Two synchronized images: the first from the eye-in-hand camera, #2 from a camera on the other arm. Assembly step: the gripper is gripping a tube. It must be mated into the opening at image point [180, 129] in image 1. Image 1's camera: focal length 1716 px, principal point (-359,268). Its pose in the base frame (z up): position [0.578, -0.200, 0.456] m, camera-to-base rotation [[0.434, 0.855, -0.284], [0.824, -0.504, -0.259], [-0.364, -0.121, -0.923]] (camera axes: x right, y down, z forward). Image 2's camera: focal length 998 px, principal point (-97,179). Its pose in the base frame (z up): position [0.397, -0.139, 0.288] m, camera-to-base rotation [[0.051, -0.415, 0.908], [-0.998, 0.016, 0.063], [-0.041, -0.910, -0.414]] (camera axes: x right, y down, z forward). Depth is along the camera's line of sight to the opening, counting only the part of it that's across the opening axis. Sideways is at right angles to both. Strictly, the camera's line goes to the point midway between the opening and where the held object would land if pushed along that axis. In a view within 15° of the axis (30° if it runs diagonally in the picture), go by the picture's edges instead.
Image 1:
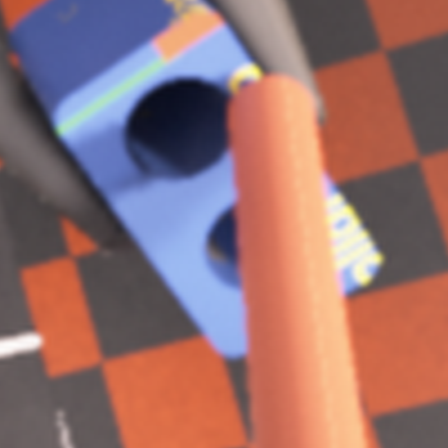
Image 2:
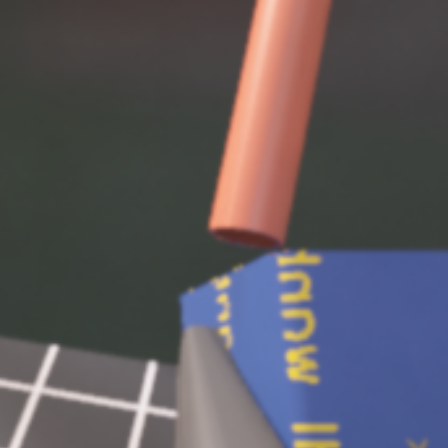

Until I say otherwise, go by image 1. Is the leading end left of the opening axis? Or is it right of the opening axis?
right

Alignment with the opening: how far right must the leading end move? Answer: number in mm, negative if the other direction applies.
-10

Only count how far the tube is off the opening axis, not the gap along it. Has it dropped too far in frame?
No

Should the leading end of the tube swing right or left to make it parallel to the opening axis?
left

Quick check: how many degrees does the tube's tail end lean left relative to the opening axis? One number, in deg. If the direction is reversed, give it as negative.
13

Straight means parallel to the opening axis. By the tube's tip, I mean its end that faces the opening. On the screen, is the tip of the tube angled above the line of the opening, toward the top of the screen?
Yes
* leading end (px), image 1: (269,111)
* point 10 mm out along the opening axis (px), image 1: (200,156)
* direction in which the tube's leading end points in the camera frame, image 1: [0.23, -0.56, 0.80]
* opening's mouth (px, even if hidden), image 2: (328,266)
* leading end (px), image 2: (245,237)
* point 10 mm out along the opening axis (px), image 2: (321,199)
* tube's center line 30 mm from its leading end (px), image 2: (283,53)
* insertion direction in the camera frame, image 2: [0.00, 0.97, -0.24]
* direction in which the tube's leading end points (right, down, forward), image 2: [-0.27, 0.94, -0.22]
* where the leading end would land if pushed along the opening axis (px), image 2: (248,269)
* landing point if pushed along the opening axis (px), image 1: (258,99)
